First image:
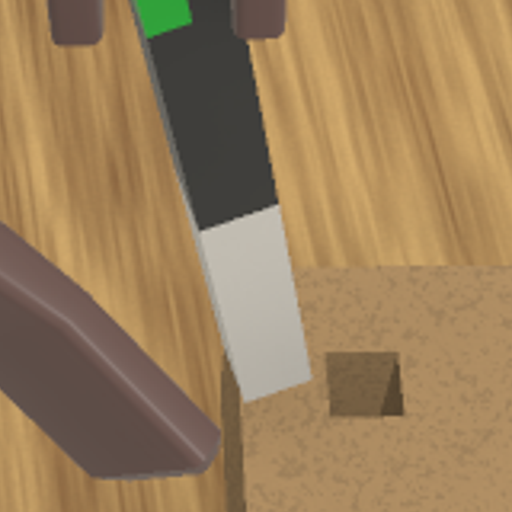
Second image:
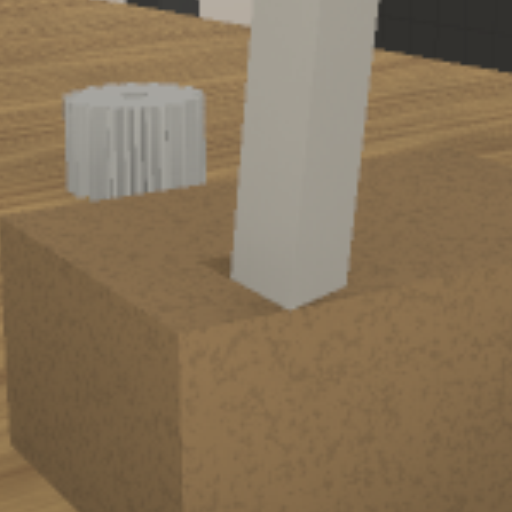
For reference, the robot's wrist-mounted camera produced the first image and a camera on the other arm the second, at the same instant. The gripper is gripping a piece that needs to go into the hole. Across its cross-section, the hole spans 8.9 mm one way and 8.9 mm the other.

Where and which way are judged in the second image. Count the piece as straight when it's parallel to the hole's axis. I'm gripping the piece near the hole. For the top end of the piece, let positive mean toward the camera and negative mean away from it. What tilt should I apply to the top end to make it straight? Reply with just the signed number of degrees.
-9.4

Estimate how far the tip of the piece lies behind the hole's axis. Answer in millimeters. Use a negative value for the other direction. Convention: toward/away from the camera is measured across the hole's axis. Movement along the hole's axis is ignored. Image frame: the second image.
-11.3

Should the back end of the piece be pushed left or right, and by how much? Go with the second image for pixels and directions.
Left, 5.2°

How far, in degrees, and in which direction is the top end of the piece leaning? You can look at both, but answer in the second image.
5.2° to the right

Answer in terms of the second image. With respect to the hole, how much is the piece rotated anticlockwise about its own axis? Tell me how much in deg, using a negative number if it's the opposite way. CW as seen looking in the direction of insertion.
15.1
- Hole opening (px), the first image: (364, 384)
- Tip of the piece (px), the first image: (267, 362)
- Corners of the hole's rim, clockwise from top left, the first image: (324, 352), (397, 351), (404, 416), (330, 417)
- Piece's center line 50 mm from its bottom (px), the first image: (207, 106)
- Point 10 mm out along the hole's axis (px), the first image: (375, 342)
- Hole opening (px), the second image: (251, 264)
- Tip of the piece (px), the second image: (288, 282)
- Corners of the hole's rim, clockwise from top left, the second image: (196, 261), (265, 248), (306, 268), (235, 282)
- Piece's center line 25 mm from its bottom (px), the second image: (310, 53)
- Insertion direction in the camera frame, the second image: [0.01, 0.98, 0.21]
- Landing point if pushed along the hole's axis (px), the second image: (288, 297)
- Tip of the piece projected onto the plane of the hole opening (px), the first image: (266, 369)

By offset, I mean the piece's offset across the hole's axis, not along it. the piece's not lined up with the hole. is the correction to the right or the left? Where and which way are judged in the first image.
to the right
